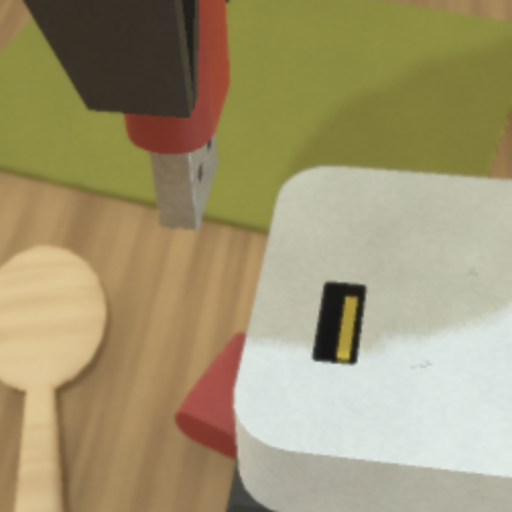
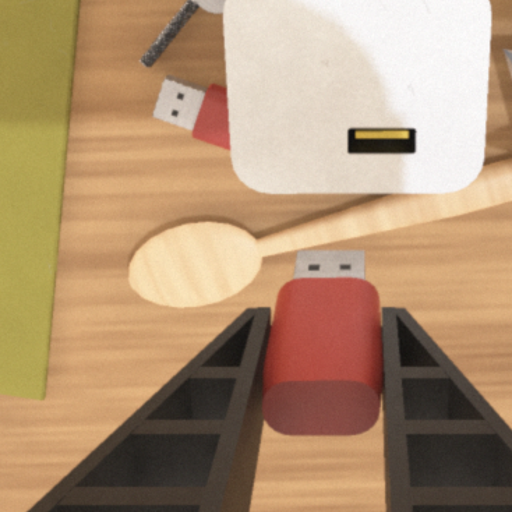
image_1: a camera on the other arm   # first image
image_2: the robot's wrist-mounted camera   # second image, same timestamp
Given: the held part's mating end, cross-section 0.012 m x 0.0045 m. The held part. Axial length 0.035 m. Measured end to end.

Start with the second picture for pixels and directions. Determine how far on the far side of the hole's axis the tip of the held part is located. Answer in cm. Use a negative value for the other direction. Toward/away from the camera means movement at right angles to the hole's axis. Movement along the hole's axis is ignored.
1.91
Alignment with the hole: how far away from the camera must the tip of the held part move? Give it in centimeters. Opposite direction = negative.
-1.91
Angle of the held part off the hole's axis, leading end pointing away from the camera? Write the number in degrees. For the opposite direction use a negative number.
0
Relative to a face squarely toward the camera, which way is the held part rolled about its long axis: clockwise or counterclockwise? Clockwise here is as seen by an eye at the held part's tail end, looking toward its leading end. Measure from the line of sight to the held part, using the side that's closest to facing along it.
counterclockwise
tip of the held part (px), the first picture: (189, 195)
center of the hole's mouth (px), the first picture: (340, 321)
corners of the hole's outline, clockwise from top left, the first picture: (324, 280), (367, 284), (356, 365), (310, 360)
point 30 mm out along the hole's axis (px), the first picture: (353, 102)
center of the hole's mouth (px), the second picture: (381, 141)
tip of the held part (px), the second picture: (331, 260)
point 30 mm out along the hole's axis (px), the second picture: (389, 221)
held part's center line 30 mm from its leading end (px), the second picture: (323, 380)
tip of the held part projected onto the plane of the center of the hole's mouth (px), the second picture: (332, 234)
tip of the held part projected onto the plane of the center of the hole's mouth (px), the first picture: (195, 251)
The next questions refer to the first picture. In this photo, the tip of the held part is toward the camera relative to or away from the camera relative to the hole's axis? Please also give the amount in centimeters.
away, 1.24 cm
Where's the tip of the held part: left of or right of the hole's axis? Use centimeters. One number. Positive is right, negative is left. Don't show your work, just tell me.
-1.72
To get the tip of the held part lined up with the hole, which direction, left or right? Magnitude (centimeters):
right, 1.72 cm
